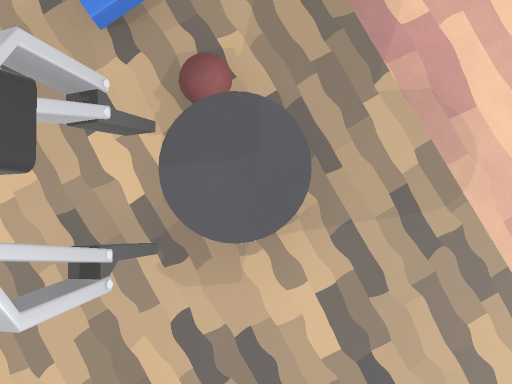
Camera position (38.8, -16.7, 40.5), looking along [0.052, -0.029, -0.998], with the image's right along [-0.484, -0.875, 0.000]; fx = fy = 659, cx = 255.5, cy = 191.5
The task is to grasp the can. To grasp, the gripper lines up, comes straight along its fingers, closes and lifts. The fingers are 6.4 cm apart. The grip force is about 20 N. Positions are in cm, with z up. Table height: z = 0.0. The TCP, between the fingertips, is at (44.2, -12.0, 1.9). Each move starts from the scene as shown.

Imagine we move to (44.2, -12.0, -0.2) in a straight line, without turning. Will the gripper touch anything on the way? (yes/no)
yes

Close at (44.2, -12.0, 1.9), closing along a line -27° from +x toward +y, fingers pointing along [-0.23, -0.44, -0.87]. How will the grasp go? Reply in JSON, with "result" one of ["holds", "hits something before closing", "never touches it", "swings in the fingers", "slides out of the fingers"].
{"result": "never touches it"}
